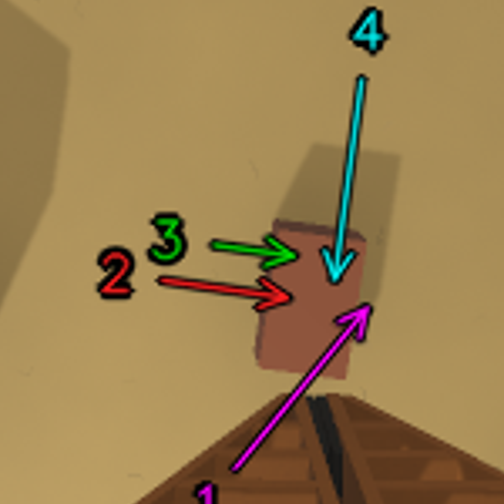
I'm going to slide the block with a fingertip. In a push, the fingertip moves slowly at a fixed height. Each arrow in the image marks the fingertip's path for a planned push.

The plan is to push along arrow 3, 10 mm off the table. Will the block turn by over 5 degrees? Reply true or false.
true
